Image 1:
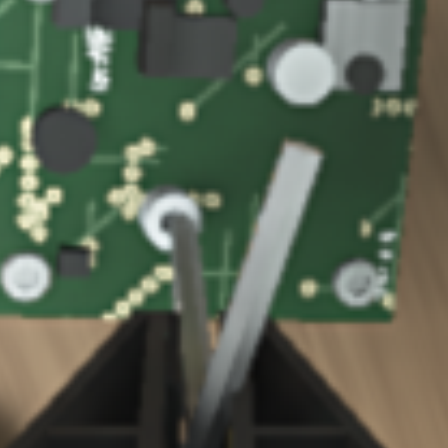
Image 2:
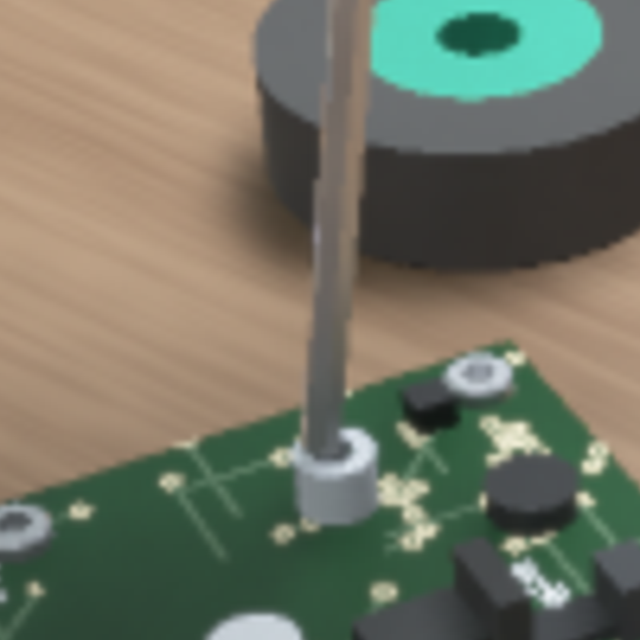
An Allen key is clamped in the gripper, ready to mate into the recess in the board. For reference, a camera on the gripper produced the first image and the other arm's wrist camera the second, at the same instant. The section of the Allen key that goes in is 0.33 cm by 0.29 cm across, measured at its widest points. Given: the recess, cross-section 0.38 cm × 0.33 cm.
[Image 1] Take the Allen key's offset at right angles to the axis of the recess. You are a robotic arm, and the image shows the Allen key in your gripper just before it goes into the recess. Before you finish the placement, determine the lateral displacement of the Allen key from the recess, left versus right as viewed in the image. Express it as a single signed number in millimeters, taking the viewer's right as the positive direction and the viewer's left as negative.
+1 mm

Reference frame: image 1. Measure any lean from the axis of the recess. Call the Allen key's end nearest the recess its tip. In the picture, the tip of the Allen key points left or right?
right

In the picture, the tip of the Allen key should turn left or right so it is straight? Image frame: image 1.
left
